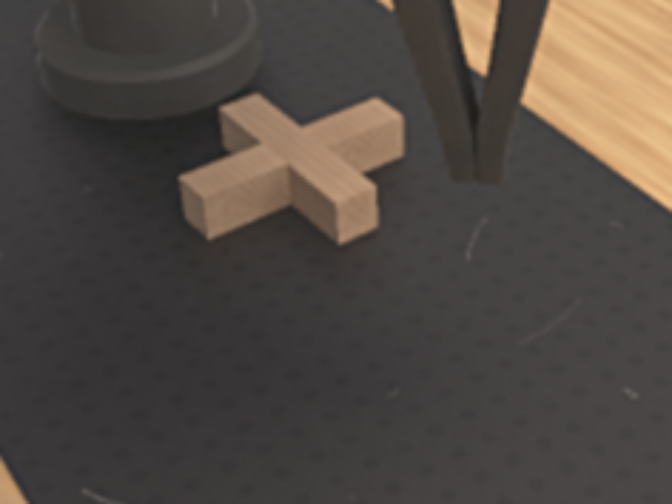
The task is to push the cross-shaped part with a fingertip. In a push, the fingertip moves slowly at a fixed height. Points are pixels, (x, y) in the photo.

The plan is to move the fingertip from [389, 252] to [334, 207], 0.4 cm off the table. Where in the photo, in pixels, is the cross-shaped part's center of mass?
[296, 165]

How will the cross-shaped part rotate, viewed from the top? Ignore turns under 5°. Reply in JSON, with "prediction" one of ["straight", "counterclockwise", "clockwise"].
{"prediction": "straight"}
